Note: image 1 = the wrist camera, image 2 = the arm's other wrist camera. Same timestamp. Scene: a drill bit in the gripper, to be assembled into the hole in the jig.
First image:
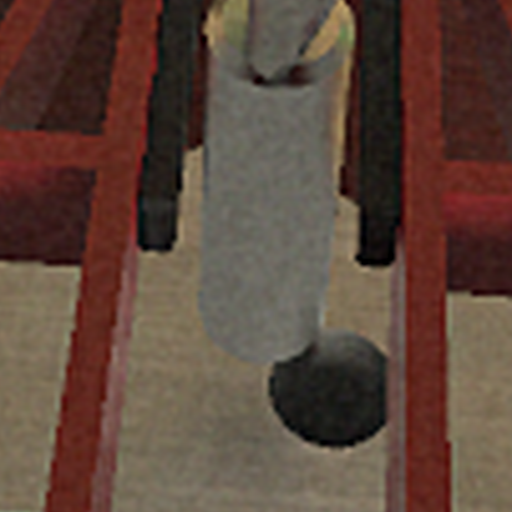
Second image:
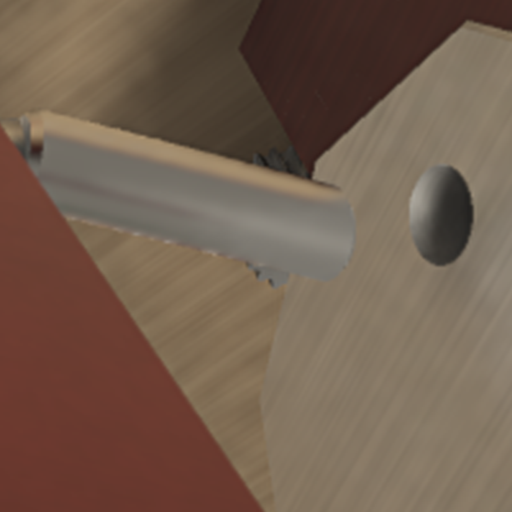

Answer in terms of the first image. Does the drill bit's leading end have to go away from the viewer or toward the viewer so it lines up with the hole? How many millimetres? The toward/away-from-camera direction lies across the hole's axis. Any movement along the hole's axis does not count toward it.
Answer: Toward, 0.5 mm
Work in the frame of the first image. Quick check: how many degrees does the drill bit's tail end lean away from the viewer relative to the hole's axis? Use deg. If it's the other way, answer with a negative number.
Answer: 0
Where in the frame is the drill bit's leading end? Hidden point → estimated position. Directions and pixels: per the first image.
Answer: x=261, y=311
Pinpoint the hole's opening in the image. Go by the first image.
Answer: x=333, y=386
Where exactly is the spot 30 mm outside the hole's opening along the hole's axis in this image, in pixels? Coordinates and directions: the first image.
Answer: x=361, y=138
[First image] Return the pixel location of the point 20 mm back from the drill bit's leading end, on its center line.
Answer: x=273, y=141
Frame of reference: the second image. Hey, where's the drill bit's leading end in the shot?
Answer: x=334, y=234
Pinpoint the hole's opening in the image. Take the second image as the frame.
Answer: x=440, y=214
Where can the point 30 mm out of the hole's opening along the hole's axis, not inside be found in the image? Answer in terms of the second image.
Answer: x=144, y=138
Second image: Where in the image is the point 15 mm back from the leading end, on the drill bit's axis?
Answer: x=189, y=197
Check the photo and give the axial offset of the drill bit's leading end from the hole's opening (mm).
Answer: 8.1 mm
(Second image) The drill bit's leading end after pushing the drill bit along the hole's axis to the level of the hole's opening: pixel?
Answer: x=411, y=253
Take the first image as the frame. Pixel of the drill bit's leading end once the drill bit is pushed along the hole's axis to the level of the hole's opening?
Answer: x=257, y=371
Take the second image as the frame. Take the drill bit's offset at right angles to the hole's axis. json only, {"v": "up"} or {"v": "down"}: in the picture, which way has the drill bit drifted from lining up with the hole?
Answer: {"v": "down"}
